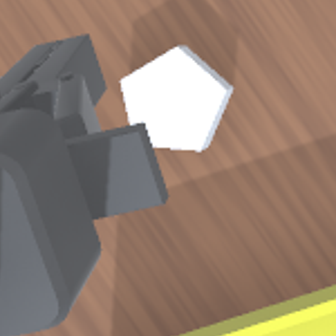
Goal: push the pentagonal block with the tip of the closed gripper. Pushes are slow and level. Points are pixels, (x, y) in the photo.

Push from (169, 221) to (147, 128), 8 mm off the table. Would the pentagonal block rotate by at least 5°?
Yes
